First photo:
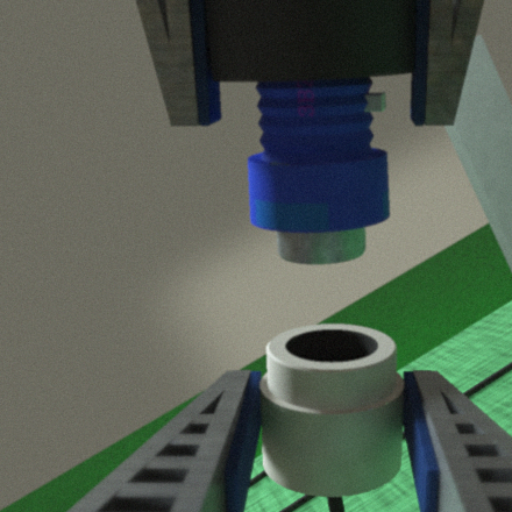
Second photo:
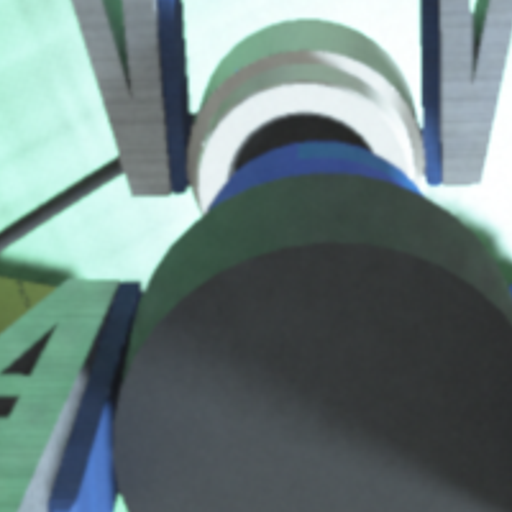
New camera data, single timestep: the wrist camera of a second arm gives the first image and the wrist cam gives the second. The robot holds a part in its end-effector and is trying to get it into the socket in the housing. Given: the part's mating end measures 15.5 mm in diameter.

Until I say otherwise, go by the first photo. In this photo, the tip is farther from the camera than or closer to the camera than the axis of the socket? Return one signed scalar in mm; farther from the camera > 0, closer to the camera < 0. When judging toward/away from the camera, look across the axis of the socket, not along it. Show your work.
The first photo: tip at [322, 253], socket at [331, 344]
The second photo: tip at [318, 238], socket at [304, 186]
Let g be the gap along the axis, d the offset away from the first photo's camera, and s the offset to the right in the first photo
s ≈ -1.6 mm
In the first photo it looks 16.1 mm out along the axis: 0.93 g + 0.36 d = 16.1
In the second photo it looks 5.1 mm out along the axis: 0.32 g + 0.94 d + 0.1 s = 5.1
Solving: g = 17.4 mm, d = -0.3 mm
Final answer: -0.3
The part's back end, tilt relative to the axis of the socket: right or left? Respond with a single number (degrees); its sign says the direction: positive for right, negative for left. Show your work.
Tip at [322, 253]
30 mm back along its center line: [313, 72]
If it were straight, that would be at [320, 71]
The difference has a component of 6.6 px left
At about 6.2 px/mm, that's 6.6 / 6.2 = 1.1 mm
Its back end leans asin(1.1 / 30) = 2° that way, so its tip points right
Final answer: -2
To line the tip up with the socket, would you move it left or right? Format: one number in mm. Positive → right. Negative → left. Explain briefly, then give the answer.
Tip at [322, 253], socket at [331, 344]
Gap along the axis ≈ 17.4 mm
Pushed straight in, it lands at [322, 345]
Its miss has a component of 8.9 px left
Scale that way ≈ 5.43 px/mm
Offset = 8.9 / 5.43 = 1.6 mm
Final answer: +1.6
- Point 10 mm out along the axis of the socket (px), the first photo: [331, 293]
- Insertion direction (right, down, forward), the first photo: [0.00, 0.93, 0.36]
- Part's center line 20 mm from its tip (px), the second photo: [323, 315]
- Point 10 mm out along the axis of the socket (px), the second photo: [303, 217]
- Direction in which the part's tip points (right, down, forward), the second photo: [-0.04, -0.31, 0.95]
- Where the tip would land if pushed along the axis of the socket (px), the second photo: [319, 184]
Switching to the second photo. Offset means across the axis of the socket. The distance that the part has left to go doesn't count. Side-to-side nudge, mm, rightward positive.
-1.6 mm
